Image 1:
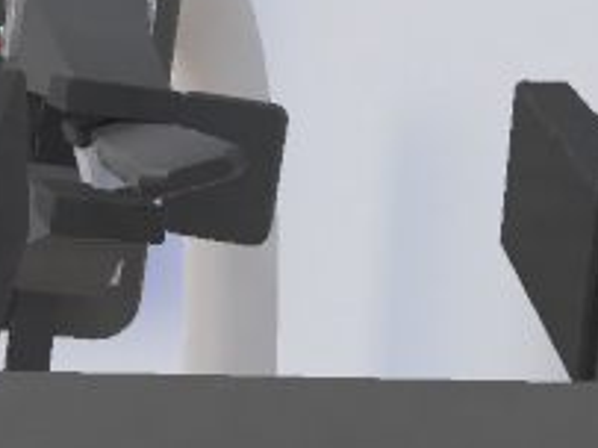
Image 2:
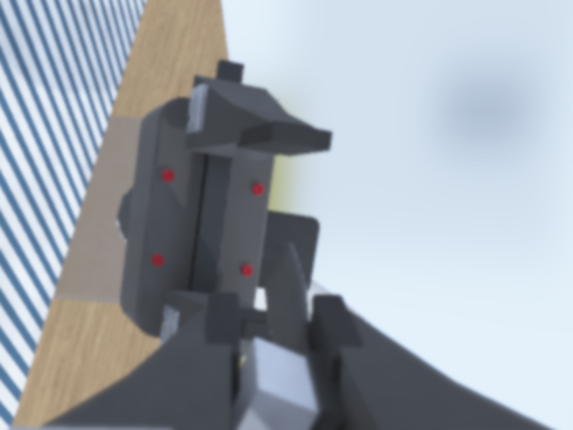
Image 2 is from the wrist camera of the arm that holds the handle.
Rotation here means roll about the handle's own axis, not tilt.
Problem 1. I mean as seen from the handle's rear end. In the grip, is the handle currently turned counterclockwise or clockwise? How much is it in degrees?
clockwise, 23°
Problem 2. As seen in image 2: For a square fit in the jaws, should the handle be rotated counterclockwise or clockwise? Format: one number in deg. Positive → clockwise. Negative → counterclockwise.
-23
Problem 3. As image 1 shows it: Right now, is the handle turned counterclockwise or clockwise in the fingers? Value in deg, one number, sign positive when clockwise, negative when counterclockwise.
-23
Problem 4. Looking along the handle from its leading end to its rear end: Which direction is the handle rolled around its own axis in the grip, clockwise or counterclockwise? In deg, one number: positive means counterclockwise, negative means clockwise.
23
